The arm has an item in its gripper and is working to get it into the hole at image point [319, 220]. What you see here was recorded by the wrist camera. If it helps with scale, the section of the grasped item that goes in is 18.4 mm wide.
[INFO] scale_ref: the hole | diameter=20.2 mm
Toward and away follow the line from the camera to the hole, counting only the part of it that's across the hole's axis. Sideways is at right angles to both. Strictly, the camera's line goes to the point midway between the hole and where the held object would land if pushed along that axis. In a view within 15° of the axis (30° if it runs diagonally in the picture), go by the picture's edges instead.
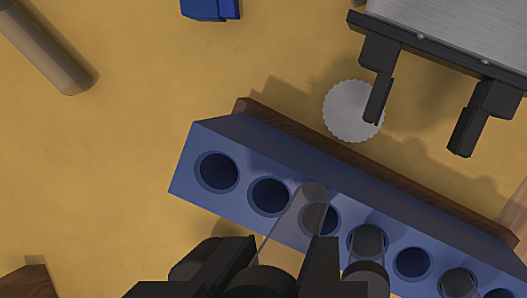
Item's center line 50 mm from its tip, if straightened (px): [283, 246]
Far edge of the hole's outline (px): [312, 235]
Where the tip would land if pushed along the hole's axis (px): [315, 192]
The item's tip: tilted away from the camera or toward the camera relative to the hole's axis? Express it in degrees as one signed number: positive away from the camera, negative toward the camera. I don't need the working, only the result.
-4
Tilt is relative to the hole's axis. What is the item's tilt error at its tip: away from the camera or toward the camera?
The tip is off by 4° toward the camera.
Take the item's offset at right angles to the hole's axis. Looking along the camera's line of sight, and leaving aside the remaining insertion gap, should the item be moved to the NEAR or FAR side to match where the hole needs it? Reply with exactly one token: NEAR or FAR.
FAR
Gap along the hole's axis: 7.1 mm
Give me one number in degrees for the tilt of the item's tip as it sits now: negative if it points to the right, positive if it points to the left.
+2°
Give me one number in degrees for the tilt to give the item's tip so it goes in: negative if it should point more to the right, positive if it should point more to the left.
-2°
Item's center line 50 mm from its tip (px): [284, 256]
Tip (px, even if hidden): [312, 197]
